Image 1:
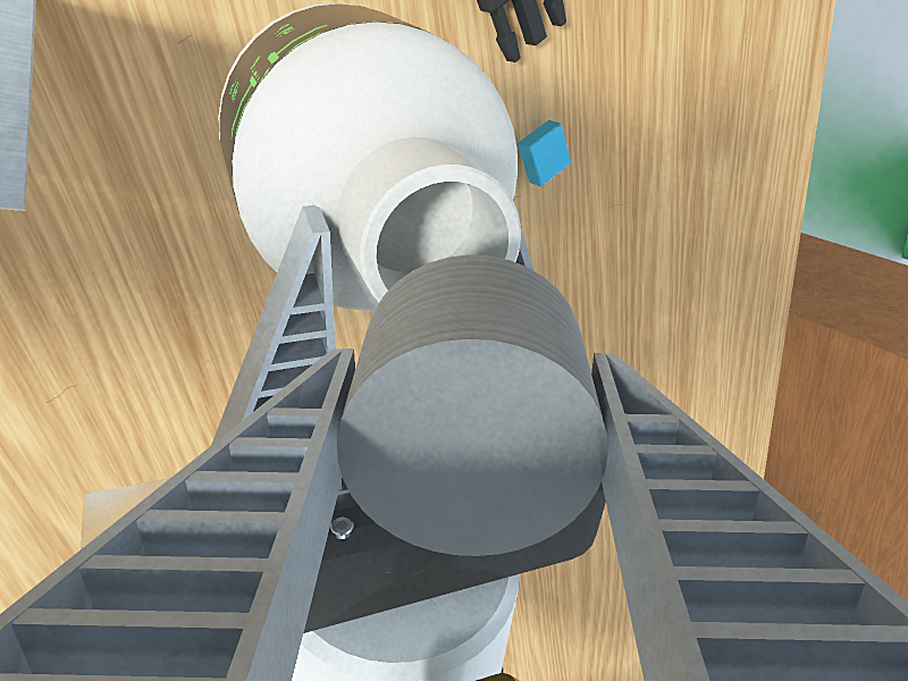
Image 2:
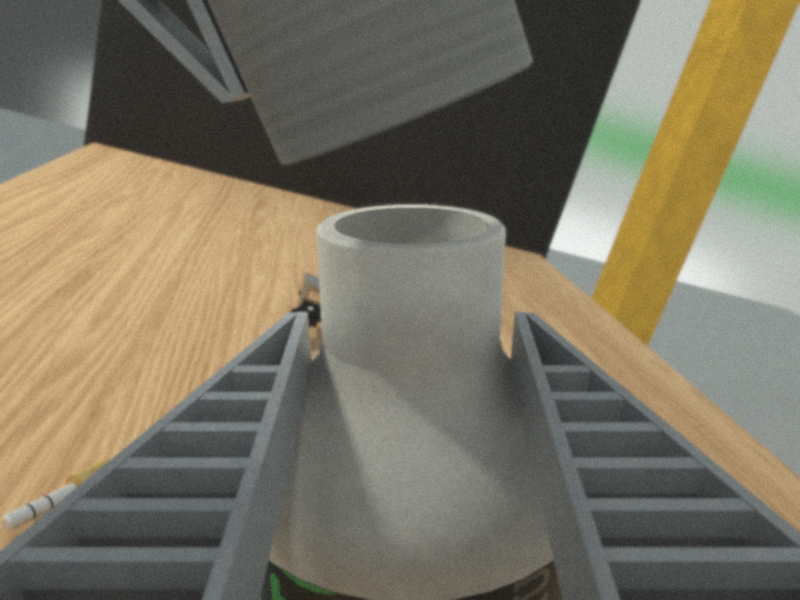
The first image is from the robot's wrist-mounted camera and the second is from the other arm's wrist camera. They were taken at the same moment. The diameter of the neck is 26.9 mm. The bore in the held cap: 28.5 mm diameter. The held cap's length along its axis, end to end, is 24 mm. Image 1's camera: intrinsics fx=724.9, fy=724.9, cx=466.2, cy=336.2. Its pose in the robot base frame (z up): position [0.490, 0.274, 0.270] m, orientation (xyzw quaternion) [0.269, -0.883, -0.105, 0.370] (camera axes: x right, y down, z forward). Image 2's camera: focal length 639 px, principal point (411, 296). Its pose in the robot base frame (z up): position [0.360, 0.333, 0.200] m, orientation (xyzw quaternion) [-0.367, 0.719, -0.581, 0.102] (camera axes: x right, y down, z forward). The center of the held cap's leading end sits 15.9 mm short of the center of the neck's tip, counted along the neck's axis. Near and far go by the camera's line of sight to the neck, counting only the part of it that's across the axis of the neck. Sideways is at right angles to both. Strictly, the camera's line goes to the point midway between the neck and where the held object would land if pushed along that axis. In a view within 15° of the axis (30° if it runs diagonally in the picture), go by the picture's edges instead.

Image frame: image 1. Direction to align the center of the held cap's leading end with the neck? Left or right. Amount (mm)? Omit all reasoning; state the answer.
6.4 mm right

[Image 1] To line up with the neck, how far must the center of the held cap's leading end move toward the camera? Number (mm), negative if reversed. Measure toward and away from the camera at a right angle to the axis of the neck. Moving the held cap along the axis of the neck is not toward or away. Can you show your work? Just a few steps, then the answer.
Image 1: leading end at (473, 354), neck at (444, 249)
Image 2: leading end at (404, 113), neck at (411, 223)
Let g be the gap along the axis, d the offset away from image 1's camera, and s the offset to the right in image 1
s ≈ -6.4 mm
In image 1 it looks 14.4 mm out along the axis: 0.49 g + 0.87 d + 0.05 s = 14.4
In image 2 it looks 13.1 mm out along the axis: 0.97 g - 0.19 d + 0.13 s = 13.1
Solving: g = 15.9 mm, d = 8.0 mm
Answer: 8.0

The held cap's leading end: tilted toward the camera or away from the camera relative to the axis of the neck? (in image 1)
away

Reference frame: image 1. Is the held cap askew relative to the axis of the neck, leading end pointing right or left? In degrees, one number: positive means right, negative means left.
17
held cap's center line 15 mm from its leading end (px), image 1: (472, 413)
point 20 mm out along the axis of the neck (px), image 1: (491, 304)
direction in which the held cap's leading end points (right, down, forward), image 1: [0.02, -0.48, 0.88]
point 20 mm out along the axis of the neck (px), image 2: (411, 76)
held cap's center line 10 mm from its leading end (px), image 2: (372, 29)
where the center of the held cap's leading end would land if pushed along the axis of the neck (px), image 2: (405, 242)
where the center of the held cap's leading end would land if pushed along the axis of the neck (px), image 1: (439, 307)
